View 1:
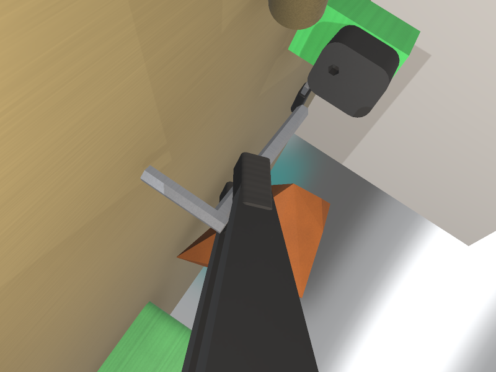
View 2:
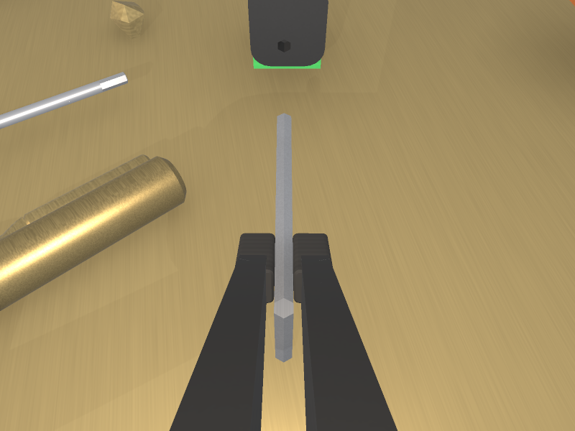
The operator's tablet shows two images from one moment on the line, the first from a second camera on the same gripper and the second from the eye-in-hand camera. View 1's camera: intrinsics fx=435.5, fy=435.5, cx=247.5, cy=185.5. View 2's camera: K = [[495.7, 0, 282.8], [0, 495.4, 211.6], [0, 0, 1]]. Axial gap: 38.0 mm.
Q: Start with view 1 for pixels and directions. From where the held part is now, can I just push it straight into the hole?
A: Yes. It's lined up and straight, so push it straight in.
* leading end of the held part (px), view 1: (302, 110)
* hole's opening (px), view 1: (333, 70)
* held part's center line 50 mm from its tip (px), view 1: (241, 189)
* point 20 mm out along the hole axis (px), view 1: (318, 89)
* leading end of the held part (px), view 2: (284, 118)
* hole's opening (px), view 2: (284, 45)
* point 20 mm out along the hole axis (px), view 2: (284, 81)
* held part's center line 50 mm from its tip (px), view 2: (283, 259)
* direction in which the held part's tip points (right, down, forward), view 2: [0.00, -0.79, 0.62]
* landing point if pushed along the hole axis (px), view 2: (284, 46)
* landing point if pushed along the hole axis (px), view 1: (333, 69)
